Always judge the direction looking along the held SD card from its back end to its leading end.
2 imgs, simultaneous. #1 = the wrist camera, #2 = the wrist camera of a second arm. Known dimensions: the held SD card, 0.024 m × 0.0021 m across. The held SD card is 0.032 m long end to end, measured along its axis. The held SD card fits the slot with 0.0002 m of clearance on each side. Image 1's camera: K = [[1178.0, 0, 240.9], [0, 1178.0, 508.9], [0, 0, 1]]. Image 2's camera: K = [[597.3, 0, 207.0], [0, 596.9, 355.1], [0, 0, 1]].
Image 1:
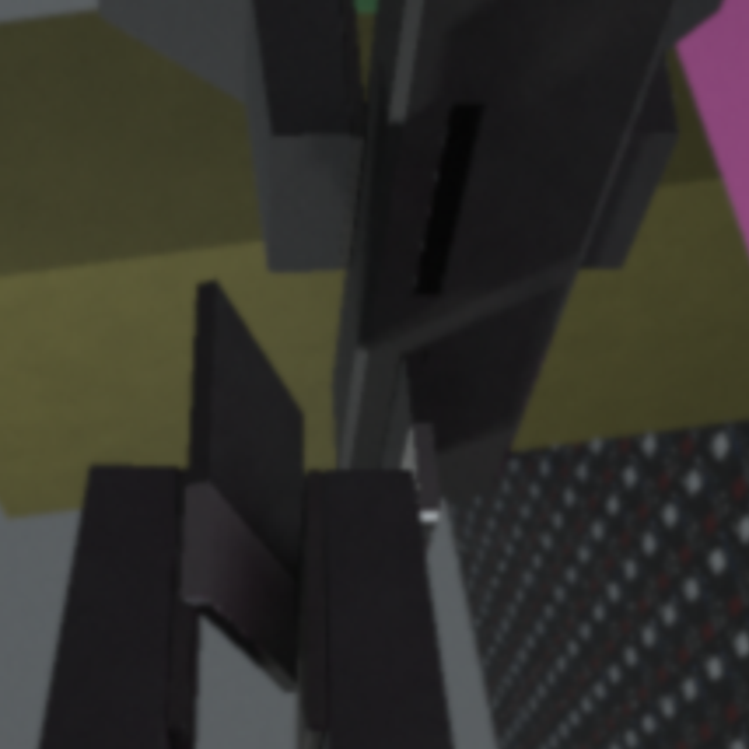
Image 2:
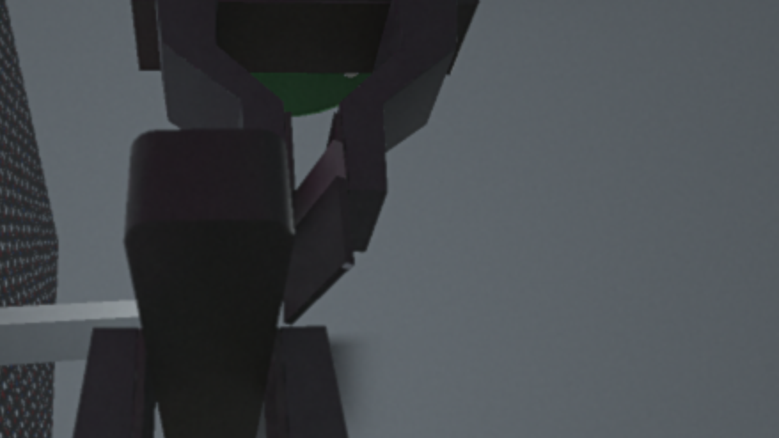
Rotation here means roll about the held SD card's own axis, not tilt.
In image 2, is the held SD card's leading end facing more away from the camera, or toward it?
toward

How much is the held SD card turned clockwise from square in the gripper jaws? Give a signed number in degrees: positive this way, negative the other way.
-22

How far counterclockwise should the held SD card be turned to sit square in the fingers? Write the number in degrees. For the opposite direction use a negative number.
-22
